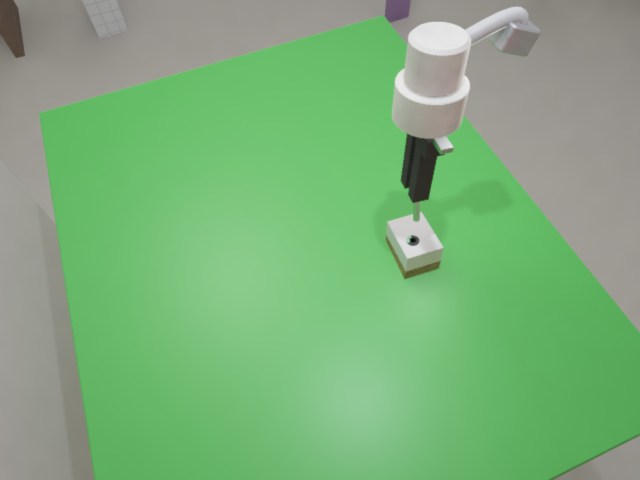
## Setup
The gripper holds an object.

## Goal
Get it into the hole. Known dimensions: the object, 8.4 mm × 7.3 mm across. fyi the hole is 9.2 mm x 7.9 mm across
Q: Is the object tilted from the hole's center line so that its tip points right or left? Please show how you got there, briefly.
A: Tip at (416, 220)
20 mm back along its center line: (416, 206)
If it were straight, that would be at (417, 208)
The difference has a component of 1.9 px left
At about 0.91 px/mm, that's 1.9 / 0.91 = 2.1 mm
Its rear end leans asin(2.1 / 20) = 6° that way, so its tip points right
Answer: Right
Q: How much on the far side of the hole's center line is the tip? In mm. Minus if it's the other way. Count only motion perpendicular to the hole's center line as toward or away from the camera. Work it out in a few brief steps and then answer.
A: Tip at (416, 220), hole at (412, 240)
Gap along the axis ≈ 30.9 mm
Pushed straight in, it lands at (414, 237)
Its miss has a component of 3.3 px away from the camera
Scale that way ≈ 0.65 px/mm
Offset = 3.3 / 0.65 = 5.1 mm
Answer: 5.1
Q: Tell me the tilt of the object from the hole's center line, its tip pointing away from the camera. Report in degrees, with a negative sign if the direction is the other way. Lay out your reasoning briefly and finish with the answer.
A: Tip at (416, 220)
20 mm back along its center line: (416, 206)
If it were straight, that would be at (417, 208)
The difference has a component of 2.2 px away from the camera
At about 0.66 px/mm, that's 2.2 / 0.66 = 3.3 mm
Its rear end leans asin(3.3 / 20) = 9° that way, so its tip points towards the camera
Answer: -9
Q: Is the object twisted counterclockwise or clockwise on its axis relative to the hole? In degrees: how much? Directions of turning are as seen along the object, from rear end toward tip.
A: Hard to tell from this view: probably between 19° clockwise and 23° counterclockwise. I'd look again from closer, or from another side.
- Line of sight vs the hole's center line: 39°
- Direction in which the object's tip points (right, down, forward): [0.13, 0.76, 0.64]
